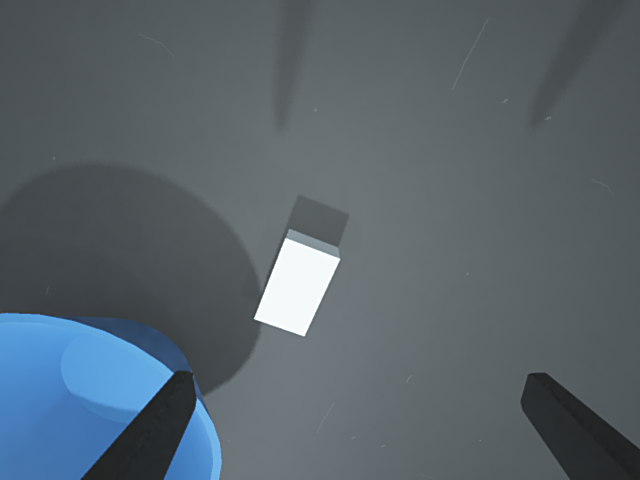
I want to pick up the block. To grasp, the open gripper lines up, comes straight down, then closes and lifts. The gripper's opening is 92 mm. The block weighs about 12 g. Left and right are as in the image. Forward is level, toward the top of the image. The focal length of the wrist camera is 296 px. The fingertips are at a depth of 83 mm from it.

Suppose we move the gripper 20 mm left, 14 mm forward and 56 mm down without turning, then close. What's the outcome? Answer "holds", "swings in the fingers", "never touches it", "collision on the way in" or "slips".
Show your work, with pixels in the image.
Open fingertips: (197, 261) and (404, 261)
Their height above the table: 7 mm
Way in: clear.
The fingers overlap it by 7 mm from their tips.
Width at the pads: 28 mm
Once gripped, the pads press on it head-on.
Weight: about 12 g
Center of mass: (296, 282), 11 mm horizontally from the middle of where it's gripped
The pads can hold that.
Answer: holds

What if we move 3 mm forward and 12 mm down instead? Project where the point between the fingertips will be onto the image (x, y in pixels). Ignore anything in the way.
(354, 349)

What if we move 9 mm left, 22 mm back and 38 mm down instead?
(324, 358)
